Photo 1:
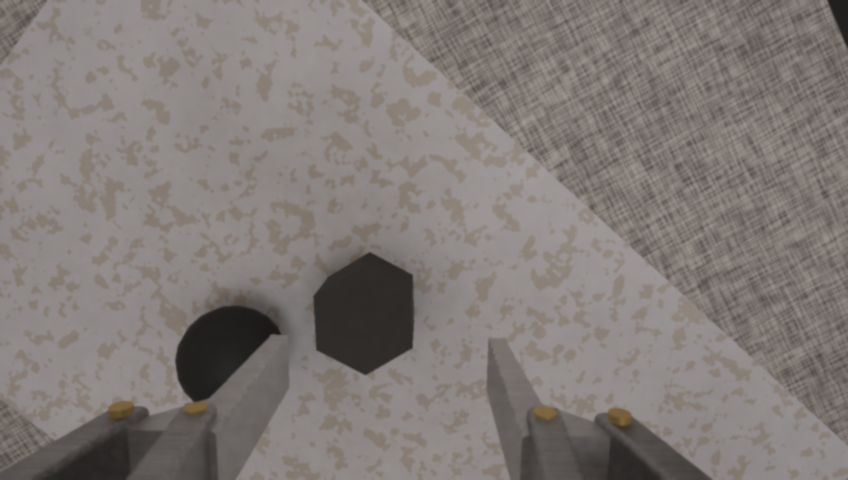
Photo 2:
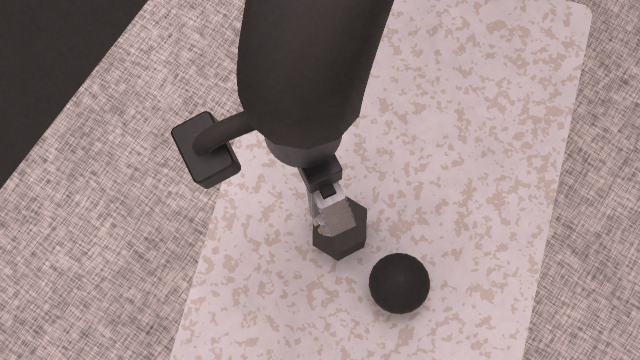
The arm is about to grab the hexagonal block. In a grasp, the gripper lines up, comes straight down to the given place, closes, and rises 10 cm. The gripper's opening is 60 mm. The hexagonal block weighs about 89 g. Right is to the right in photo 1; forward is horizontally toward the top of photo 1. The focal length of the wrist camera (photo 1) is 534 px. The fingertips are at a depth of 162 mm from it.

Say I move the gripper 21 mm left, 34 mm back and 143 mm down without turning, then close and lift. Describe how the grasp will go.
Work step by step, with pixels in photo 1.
Open fingertips: (317, 322) and (421, 323)
Their height above the table: 16 mm
Way in: clear.
The fingers overlap it by 28 mm from their tips.
Width at the pads: 50 mm
Once gripped, the pads press on it head-on.
Weight: about 89 g
Center of mass: (367, 310), 10 mm horizontally from the middle of where it's gripped
The pads can hold that.
Answer: It's held firmly, and lifts cleanly.

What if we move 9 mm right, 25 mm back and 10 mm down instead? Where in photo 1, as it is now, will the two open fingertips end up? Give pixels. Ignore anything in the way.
(325, 422) and (508, 424)

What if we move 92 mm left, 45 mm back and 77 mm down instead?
(134, 389) and (265, 391)
